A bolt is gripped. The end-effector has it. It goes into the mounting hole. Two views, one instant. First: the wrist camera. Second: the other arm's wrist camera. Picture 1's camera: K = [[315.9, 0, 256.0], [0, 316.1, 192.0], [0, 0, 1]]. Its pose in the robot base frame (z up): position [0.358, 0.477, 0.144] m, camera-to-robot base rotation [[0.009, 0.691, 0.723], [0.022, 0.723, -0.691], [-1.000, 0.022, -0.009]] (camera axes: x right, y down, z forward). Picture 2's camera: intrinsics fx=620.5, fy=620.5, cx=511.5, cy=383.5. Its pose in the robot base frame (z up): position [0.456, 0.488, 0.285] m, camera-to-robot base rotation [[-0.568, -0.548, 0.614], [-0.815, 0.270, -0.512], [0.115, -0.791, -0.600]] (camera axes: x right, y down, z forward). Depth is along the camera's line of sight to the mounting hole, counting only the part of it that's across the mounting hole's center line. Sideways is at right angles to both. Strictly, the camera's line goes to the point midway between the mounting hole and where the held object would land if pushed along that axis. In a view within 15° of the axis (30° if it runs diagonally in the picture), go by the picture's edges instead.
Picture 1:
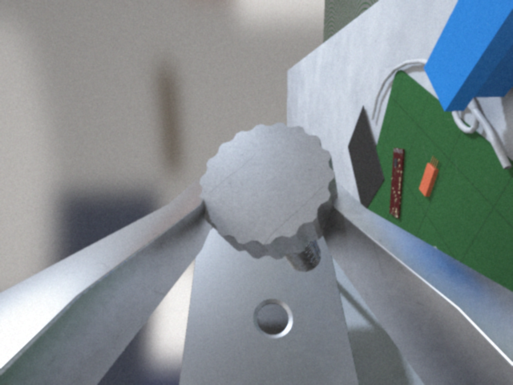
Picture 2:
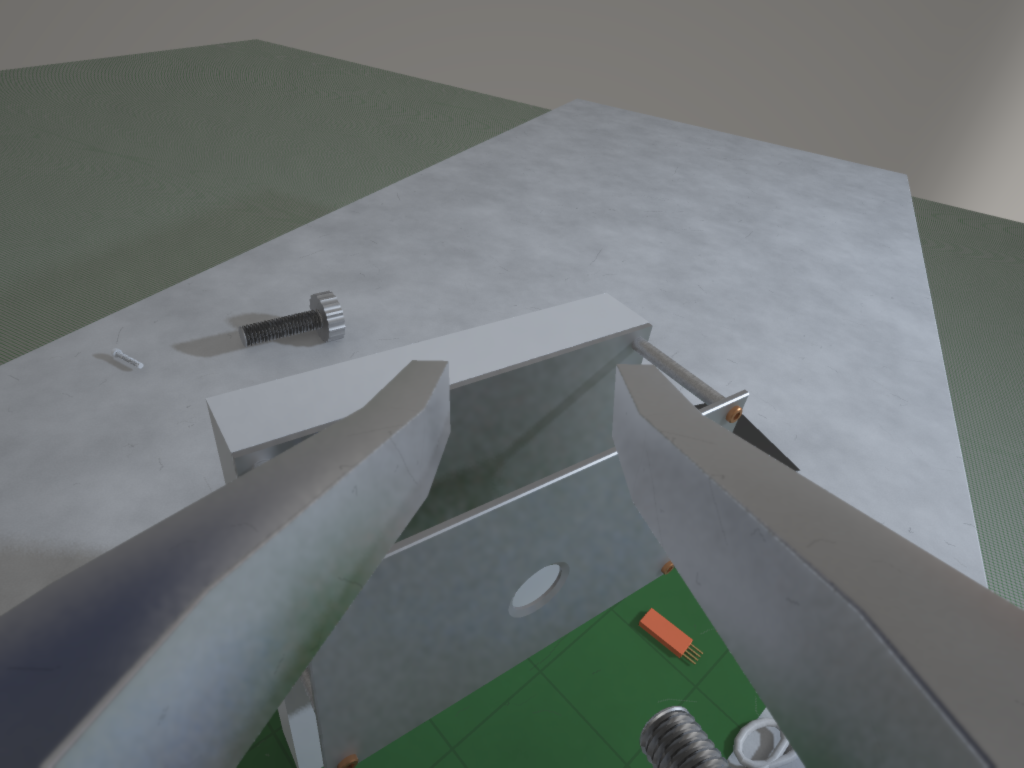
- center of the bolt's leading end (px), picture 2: (663, 728)
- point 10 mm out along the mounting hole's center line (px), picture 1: (273, 309)
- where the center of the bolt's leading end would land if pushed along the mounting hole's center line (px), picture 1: (296, 297)
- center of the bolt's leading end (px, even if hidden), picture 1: (304, 255)
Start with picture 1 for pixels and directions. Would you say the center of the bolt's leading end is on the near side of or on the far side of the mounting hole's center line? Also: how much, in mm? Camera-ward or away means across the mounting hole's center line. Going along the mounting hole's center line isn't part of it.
far side, 13 mm
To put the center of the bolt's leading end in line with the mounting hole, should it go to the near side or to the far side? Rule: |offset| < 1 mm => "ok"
near side
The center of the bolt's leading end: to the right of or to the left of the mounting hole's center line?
right
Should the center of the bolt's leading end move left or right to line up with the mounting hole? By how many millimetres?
left, 11 mm
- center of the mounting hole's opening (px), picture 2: (539, 590)
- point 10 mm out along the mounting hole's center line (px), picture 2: (561, 617)
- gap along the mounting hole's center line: 43 mm
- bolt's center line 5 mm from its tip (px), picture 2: (675, 744)
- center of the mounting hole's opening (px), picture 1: (272, 317)
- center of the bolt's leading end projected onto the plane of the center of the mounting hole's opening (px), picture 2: (561, 601)
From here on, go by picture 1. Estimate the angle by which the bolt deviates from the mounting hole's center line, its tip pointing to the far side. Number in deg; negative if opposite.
17
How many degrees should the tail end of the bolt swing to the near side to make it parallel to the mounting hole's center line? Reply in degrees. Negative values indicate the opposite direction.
-17
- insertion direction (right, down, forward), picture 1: [0.01, 0.69, 0.72]
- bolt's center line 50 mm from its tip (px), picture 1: (279, 209)
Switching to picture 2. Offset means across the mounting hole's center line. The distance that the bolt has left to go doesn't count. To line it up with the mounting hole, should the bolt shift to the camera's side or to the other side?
the camera's side
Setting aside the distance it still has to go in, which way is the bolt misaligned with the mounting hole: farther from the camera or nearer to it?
Farther
